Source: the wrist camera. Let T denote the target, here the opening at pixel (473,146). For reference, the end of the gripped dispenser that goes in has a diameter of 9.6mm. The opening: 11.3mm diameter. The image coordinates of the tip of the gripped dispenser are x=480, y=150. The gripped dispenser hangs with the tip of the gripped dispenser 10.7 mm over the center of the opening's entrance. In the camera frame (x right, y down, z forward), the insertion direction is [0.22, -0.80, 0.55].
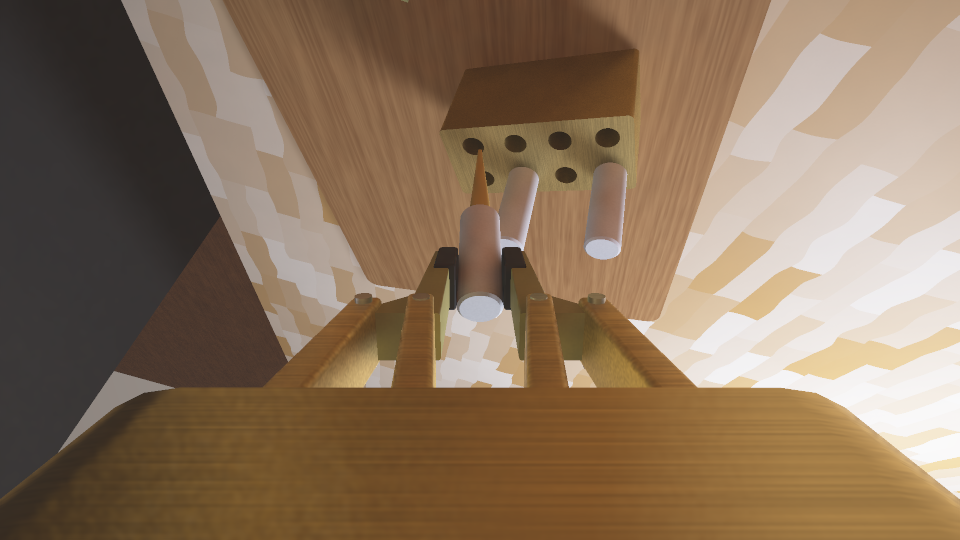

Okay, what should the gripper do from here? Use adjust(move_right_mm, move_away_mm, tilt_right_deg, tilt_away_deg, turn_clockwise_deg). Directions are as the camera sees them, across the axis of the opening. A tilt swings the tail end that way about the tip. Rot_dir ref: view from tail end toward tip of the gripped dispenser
adjust(-3.8, 8.9, -10, 13, 0)
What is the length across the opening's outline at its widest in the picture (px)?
22 px
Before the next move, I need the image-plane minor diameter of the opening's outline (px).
16 px
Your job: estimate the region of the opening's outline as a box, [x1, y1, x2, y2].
[462, 137, 483, 155]
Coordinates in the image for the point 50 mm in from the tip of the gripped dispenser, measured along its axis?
x=480, y=218
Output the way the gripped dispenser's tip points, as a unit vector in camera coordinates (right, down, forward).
[0.00, -0.72, 0.69]
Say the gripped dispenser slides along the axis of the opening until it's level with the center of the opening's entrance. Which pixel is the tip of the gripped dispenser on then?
x=484, y=136
